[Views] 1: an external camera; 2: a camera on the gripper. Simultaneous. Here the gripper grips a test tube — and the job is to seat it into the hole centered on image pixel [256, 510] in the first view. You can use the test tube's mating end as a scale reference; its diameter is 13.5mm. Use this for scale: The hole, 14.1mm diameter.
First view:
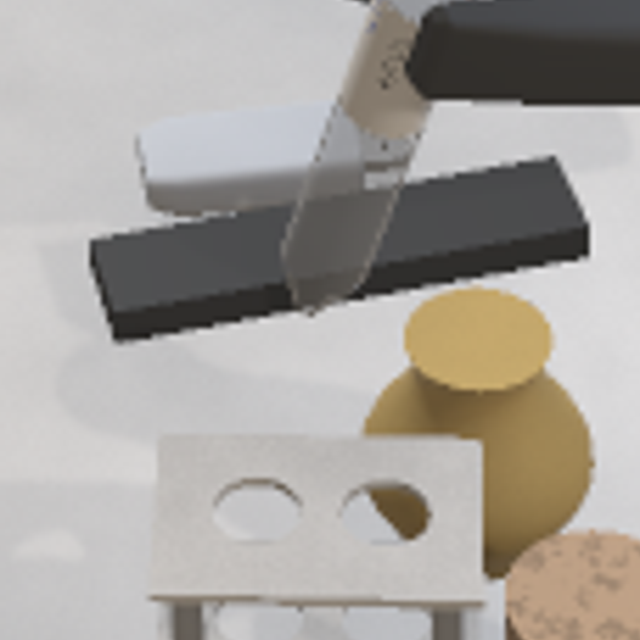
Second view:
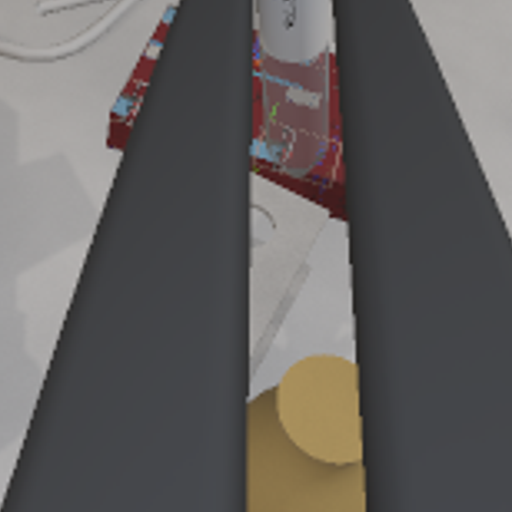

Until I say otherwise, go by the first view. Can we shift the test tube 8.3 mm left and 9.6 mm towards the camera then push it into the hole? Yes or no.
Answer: No. Swing the test tube's rear end 13.9 deg left and 7.7 deg away from the camera, pivoting on its tip. Then make that move, and push it straight in.
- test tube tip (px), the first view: [306, 308]
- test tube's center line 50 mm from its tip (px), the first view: [386, 98]
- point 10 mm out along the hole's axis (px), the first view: [255, 465]
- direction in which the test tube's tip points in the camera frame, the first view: [-0.18, 0.71, 0.68]
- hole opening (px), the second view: [248, 224]
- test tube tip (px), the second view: [297, 172]
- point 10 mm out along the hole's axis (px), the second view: [255, 199]
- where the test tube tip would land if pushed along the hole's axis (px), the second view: [269, 264]
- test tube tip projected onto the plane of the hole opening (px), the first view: [308, 465]
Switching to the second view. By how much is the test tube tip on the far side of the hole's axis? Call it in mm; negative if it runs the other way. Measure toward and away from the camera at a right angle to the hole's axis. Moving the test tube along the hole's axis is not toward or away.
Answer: -9.9
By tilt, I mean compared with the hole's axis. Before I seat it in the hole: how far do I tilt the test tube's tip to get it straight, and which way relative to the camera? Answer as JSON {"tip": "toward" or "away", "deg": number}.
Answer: {"tip": "toward", "deg": 12.5}
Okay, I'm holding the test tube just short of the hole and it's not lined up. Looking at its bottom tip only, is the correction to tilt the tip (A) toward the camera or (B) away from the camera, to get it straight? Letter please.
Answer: A
